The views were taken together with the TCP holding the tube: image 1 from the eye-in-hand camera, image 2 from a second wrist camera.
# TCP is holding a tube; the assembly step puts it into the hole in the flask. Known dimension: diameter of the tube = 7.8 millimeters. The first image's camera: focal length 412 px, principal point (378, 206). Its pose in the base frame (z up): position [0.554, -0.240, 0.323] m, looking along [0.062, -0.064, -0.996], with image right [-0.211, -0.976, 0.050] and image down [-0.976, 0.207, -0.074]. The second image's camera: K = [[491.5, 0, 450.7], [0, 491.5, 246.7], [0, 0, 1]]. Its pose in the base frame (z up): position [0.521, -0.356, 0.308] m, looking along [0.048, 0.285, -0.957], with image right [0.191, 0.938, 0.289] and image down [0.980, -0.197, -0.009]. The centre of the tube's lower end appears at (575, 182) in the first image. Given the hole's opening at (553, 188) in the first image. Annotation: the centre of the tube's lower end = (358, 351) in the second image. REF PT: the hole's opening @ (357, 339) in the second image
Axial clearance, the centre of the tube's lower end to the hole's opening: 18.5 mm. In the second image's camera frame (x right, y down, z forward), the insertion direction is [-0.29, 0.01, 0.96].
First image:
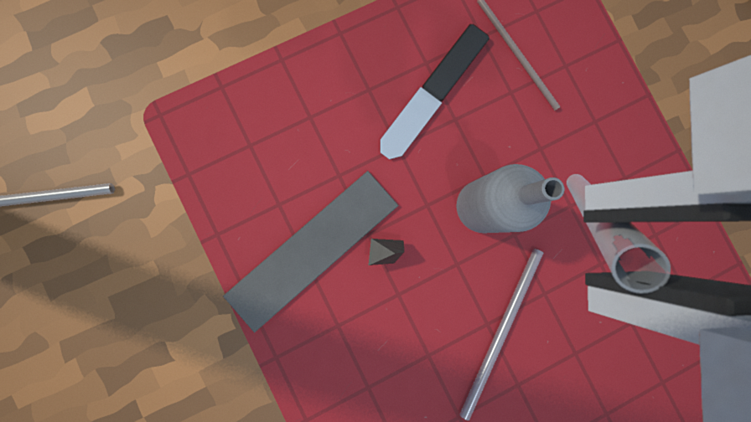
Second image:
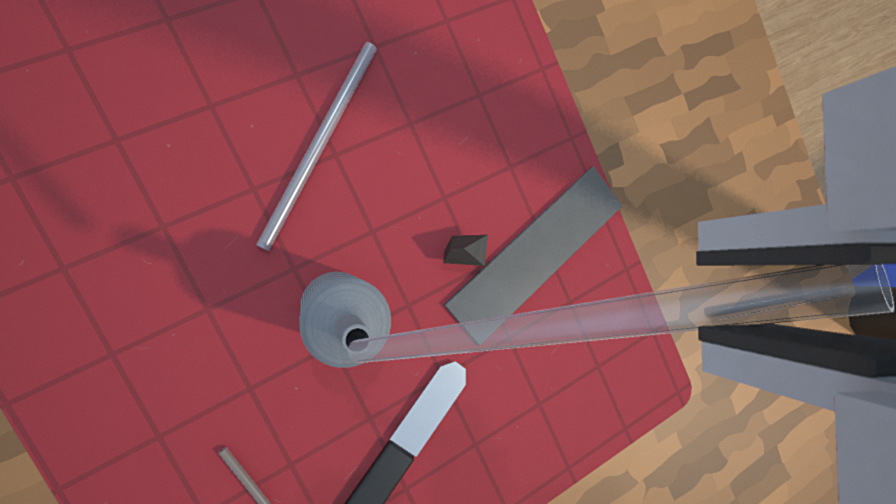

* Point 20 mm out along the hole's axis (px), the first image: (574, 183)
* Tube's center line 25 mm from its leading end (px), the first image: (580, 188)
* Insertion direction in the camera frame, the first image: [-0.05, 0.07, 1.00]
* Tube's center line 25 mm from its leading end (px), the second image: (400, 346)
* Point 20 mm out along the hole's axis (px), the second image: (363, 349)
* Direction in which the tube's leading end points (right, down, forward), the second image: [-0.65, 0.22, 0.72]
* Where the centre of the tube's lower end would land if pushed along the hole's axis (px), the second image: (352, 341)
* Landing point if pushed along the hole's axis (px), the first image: (556, 187)
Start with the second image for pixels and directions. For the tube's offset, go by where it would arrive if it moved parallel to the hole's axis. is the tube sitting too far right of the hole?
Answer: no
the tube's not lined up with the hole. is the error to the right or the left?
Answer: to the left
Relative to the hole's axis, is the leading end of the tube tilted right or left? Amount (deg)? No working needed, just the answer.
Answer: Left, 25°
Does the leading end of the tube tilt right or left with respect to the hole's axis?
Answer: Left
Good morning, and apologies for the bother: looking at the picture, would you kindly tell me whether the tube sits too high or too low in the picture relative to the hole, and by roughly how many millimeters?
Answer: Too low, by 0.7 mm
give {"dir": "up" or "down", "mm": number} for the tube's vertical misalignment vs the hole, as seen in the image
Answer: {"dir": "down", "mm": 0.7}
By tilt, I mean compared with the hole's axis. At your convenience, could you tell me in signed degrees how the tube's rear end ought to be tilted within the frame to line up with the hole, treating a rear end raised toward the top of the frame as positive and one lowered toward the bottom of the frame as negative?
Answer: -12°
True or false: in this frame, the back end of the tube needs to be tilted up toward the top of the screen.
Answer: False
